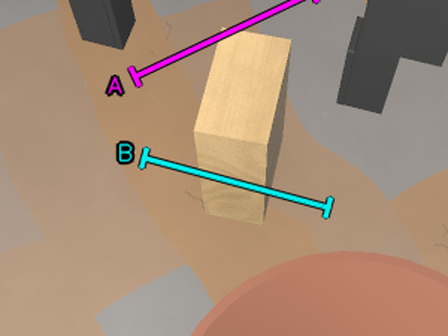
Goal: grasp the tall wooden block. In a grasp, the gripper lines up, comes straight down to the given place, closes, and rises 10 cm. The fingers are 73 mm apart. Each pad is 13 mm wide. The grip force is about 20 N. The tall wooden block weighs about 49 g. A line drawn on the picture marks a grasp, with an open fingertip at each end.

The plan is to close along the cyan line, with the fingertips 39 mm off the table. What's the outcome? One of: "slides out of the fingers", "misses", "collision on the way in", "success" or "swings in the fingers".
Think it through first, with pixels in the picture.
Open fingertips: (144, 158) and (328, 207)
Way in: clear.
The fingers overlap it by 35 mm from their tips.
Width at the pads: 25 mm
Once gripped, the pads press on it head-on.
Weight: about 49 g
Center of mass: (244, 134), 20 mm horizontally from the middle of where it's gripped
The pads can hold that.
Answer: success
